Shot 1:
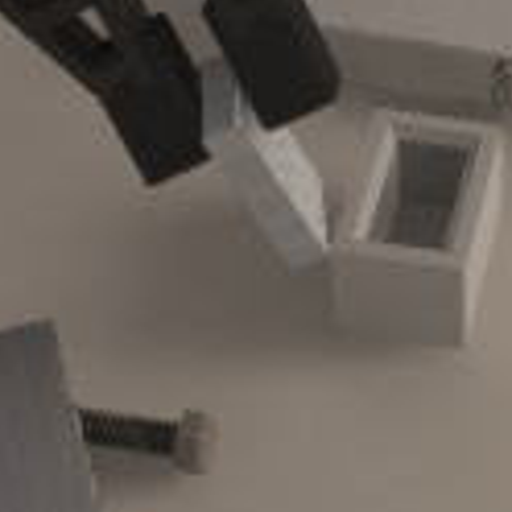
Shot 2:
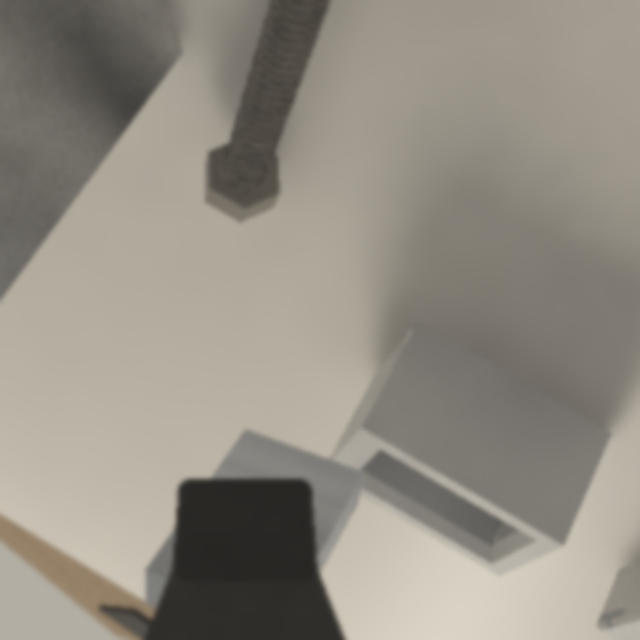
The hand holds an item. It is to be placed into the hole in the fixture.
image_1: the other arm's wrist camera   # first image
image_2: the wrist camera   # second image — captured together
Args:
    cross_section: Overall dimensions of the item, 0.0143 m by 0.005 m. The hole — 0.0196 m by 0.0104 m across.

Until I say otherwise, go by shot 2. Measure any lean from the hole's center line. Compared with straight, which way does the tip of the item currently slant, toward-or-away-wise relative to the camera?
Away from the camera
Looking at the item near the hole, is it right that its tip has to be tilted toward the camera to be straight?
Yes
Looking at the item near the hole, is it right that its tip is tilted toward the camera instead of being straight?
No
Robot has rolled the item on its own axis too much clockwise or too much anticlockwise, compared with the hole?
anticlockwise
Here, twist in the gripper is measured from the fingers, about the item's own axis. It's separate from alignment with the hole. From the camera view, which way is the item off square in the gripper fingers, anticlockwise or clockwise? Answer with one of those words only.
clockwise
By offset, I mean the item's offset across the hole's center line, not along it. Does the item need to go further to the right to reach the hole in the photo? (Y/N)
Y
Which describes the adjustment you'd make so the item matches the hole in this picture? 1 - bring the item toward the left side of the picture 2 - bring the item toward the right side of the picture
2
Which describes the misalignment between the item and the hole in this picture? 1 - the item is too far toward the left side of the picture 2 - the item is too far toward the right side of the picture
1
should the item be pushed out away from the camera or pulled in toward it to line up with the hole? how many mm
pushed out away from the camera, 12.8 mm
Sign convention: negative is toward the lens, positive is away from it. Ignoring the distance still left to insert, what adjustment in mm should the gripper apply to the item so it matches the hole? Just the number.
12.8
